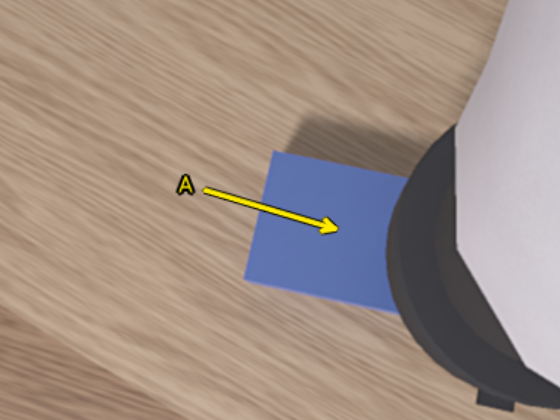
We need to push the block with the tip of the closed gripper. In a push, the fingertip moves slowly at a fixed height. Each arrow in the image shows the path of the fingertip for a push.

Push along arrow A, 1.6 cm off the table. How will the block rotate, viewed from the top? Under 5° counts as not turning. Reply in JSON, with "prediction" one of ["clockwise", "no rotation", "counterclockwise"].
{"prediction": "no rotation"}
